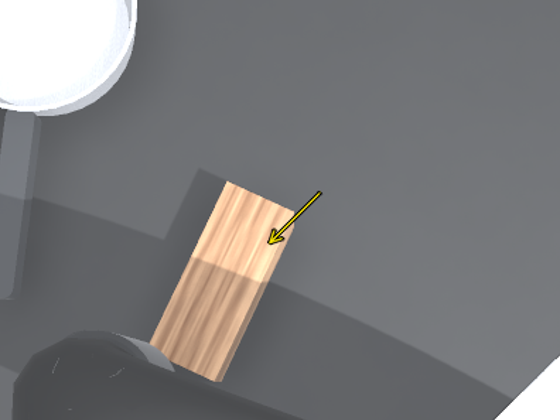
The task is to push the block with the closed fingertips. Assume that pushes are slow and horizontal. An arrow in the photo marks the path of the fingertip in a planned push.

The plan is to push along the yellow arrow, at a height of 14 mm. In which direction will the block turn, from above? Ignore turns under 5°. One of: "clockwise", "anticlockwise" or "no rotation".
no rotation
